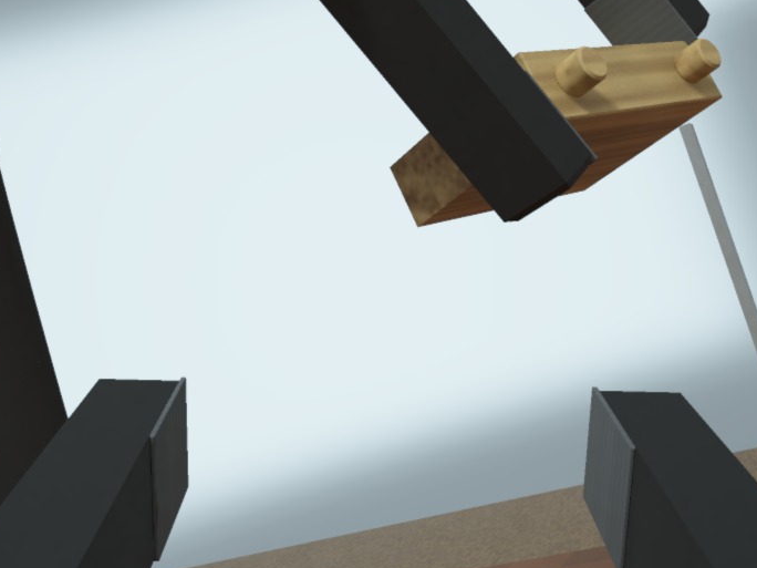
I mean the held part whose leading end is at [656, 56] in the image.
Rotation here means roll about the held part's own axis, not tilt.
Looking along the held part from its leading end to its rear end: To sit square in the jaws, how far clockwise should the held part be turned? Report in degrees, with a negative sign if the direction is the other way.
-23
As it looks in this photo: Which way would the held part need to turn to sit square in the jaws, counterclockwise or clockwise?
counterclockwise
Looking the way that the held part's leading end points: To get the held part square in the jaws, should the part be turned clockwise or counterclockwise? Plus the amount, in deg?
clockwise, 23°
